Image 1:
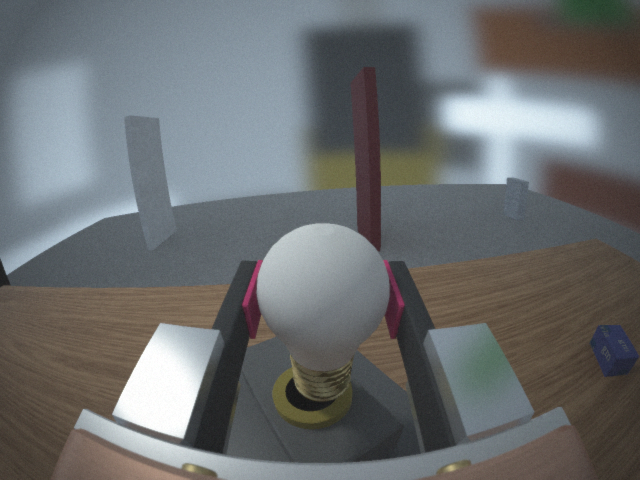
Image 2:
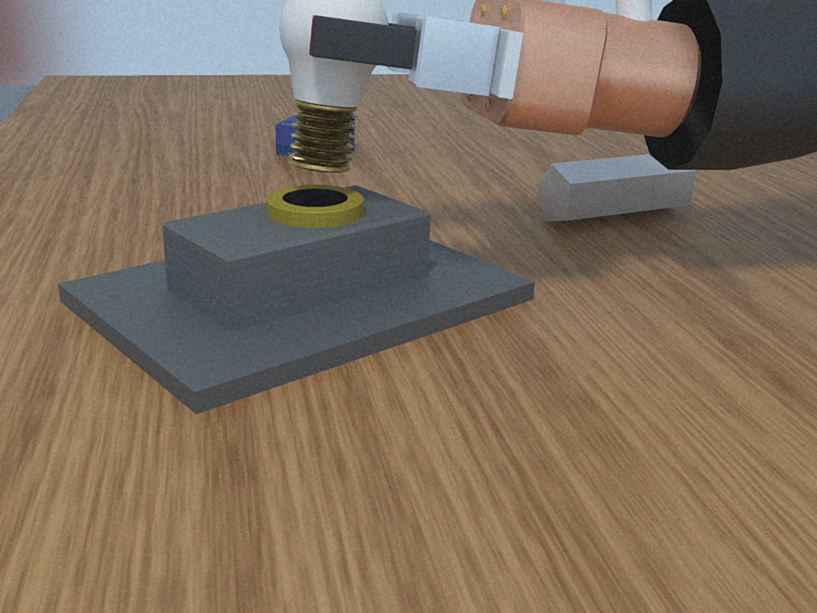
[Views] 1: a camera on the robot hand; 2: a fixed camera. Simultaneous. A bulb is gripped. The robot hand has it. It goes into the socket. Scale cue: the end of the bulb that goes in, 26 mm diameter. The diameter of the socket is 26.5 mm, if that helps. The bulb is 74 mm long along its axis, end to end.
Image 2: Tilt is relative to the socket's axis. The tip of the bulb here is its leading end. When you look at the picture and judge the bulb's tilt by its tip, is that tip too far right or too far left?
The tip is too far left.
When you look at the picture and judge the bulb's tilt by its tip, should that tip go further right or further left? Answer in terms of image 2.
The tip should go further right.
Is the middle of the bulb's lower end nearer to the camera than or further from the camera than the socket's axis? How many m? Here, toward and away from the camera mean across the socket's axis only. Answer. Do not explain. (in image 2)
Further, 0.0057 m
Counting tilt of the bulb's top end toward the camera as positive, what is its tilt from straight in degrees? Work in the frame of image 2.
-4°
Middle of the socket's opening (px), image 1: (311, 389)
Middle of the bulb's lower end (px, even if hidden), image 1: (321, 378)
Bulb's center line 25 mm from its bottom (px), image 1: (322, 345)
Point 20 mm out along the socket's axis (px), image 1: (308, 363)
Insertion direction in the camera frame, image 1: [0.07, 0.93, 0.36]
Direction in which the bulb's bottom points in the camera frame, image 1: [0.00, 0.88, 0.47]
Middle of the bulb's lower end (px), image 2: (319, 166)
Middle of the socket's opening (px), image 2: (315, 197)
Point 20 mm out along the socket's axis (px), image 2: (314, 148)
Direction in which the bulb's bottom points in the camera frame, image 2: [-0.14, 0.94, 0.31]
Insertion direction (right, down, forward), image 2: [-0.03, 0.92, 0.40]
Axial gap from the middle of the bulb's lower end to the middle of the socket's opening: 0.0114 m
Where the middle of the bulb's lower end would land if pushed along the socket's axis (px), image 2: (320, 193)
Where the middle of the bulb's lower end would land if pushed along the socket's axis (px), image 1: (323, 392)
